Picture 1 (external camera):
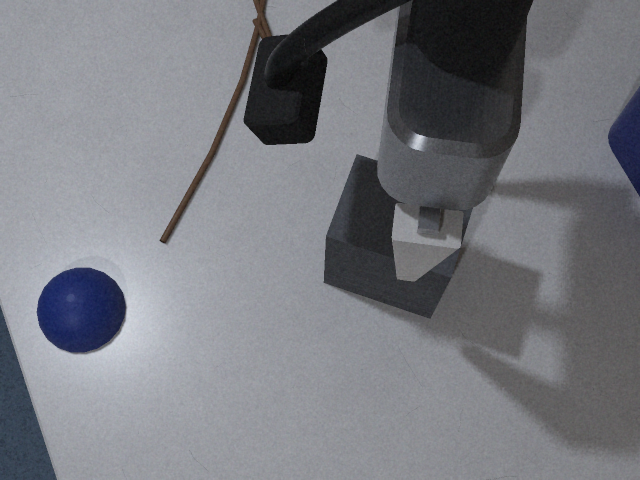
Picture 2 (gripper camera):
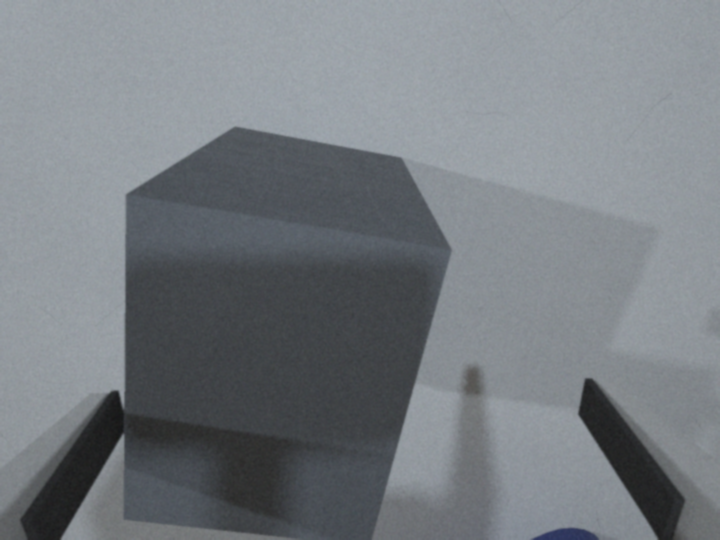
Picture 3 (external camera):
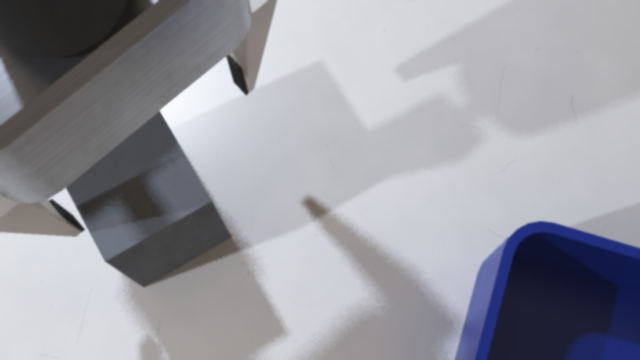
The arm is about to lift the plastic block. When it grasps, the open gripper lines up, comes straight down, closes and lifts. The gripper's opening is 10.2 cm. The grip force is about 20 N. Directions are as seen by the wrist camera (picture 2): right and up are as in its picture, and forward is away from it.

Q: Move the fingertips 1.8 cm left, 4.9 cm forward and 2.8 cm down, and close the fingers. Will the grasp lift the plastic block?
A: No.

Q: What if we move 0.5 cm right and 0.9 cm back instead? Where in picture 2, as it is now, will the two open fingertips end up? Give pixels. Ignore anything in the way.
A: (127, 419) and (622, 406)

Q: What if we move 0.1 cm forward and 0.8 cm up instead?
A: (125, 371) and (575, 359)
